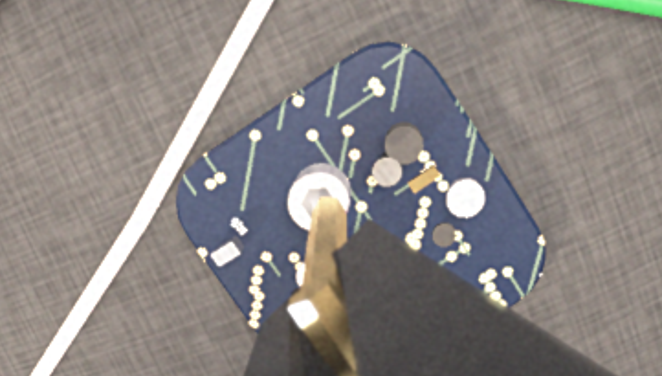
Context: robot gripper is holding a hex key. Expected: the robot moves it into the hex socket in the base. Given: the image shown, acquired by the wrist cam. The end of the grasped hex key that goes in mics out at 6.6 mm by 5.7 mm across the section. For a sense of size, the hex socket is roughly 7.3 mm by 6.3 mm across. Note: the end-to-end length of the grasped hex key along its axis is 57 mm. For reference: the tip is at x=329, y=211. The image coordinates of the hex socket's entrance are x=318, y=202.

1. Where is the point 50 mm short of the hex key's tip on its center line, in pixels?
x=323, y=302

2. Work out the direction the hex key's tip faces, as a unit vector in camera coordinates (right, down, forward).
[0.16, -0.06, 0.98]

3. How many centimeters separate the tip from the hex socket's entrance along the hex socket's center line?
0.49 cm

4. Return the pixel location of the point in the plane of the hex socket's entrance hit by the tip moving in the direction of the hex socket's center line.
x=330, y=204

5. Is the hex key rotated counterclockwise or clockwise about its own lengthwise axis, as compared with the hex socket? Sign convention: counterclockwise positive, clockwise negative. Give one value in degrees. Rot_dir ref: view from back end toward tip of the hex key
-1

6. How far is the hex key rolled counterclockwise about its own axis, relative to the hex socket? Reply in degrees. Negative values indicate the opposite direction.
-1

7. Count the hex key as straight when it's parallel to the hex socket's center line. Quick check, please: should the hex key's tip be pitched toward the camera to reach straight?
Yes

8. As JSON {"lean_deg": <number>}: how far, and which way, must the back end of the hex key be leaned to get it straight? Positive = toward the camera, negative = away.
{"lean_deg": -3}
